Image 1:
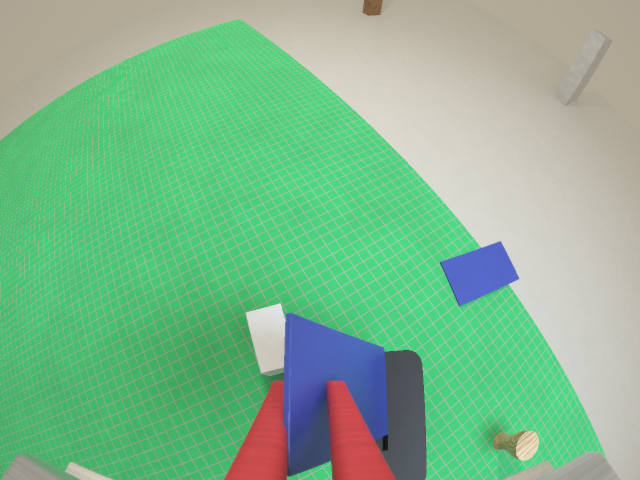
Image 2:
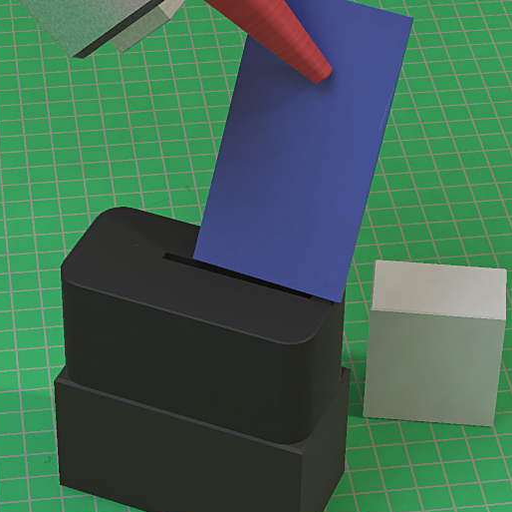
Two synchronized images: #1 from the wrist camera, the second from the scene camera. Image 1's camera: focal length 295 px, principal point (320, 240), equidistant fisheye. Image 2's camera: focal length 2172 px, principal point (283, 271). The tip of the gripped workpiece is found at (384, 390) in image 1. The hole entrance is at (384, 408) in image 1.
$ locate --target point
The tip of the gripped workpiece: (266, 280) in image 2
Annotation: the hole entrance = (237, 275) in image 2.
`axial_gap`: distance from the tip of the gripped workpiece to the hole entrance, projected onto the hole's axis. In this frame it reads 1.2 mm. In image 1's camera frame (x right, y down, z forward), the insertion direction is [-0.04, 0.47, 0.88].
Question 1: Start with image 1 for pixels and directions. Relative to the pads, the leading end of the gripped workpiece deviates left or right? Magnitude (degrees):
right, 32°

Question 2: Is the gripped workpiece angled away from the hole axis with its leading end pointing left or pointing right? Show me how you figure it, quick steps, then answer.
Leading end at (384, 390)
50 mm back along its center line: (343, 393)
If it were straight, that would be at (418, 392)
The difference has a component of 70.5 px left
At about 2.68 px/mm, that's 70.5 / 2.68 = 26.3 mm
Its tail end leans asin(26.3 / 50) = 32° that way, so its leading end points right
Final answer: right

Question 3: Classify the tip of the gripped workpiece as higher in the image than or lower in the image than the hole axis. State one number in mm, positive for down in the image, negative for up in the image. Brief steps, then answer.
Leading end at (384, 390), hole at (384, 408)
Gap along the axis ≈ 1.2 mm
Pushed straight in, it lands at (383, 390)
Its miss has a component of 17.2 px up in the image
Scale that way ≈ 1.83 px/mm
Offset = 17.2 / 1.83 = 9.4 mm
Final answer: -9.4

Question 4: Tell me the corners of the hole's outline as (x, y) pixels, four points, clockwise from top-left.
(379, 364), (385, 364), (388, 450), (382, 451)

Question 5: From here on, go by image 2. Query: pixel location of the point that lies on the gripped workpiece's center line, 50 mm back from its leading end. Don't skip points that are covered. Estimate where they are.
(307, 116)

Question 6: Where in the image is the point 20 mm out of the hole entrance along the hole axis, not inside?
(238, 222)

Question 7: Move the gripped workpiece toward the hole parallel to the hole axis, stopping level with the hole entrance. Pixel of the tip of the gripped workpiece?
(266, 283)

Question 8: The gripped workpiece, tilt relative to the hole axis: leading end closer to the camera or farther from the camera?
closer
